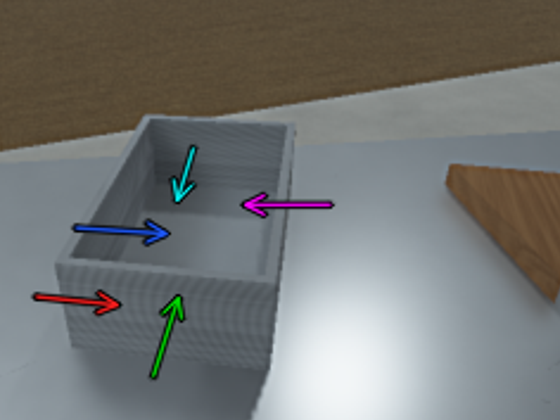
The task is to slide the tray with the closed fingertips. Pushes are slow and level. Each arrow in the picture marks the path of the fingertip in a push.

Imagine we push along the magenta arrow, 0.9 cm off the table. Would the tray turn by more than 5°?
Yes.
